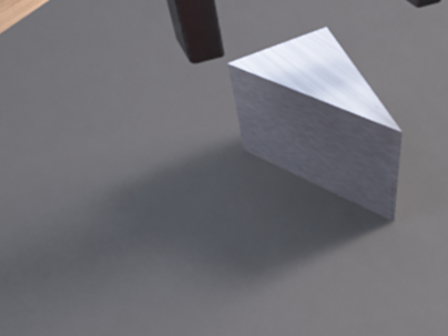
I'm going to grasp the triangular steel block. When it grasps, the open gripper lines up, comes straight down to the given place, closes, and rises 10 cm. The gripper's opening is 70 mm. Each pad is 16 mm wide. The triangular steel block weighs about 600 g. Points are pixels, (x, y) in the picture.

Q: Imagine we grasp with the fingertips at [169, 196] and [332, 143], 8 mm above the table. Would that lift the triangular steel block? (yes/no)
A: no
